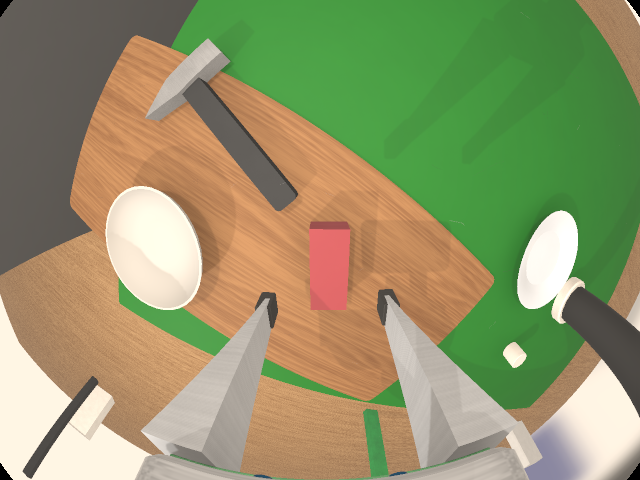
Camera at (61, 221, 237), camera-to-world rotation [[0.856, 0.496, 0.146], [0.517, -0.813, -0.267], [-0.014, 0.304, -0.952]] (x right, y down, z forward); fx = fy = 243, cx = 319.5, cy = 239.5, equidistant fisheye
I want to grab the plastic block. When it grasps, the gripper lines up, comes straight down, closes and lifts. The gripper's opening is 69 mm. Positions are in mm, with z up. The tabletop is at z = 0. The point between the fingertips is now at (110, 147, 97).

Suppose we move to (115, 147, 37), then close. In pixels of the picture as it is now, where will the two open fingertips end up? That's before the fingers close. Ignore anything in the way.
(293, 269) and (368, 267)

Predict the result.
The fingers miss it, and close on air.

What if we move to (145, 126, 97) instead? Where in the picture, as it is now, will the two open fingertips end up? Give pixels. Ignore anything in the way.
(306, 341) and (396, 337)

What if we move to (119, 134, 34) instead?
(290, 281) and (363, 279)

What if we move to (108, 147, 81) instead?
(277, 289) and (370, 287)

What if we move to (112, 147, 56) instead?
(287, 277) and (369, 275)
